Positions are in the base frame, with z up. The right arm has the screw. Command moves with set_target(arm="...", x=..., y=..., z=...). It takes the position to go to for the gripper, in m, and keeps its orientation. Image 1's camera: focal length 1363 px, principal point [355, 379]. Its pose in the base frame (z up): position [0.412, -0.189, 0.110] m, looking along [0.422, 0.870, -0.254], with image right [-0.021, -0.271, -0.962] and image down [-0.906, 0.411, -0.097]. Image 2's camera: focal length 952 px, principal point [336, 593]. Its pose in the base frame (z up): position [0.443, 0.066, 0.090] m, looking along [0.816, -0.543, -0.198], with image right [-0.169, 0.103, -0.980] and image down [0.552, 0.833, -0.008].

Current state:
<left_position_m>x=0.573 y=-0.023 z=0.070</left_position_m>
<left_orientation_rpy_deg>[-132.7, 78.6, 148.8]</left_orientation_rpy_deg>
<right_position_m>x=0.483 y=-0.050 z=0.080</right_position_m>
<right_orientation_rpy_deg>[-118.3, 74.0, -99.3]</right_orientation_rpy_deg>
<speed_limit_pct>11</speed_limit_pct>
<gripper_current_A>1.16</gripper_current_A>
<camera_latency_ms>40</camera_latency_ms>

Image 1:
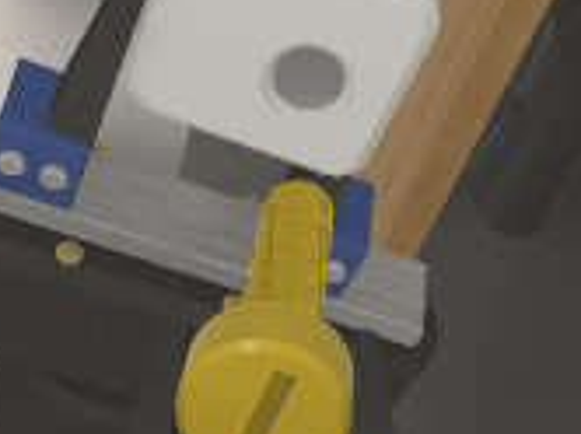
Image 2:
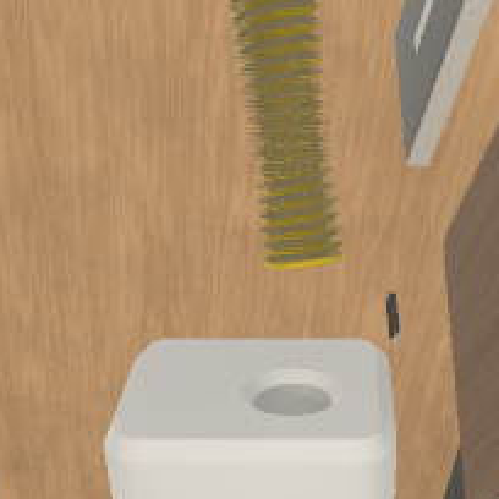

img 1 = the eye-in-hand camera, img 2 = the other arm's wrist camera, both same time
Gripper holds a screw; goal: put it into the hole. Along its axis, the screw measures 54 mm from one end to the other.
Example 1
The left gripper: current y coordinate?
-0.023 m

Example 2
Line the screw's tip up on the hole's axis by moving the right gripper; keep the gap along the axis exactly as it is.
set_target(arm="right", x=0.485, y=-0.057, z=0.081)

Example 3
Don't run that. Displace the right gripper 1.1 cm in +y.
set_target(arm="right", x=0.483, y=-0.039, z=0.080)
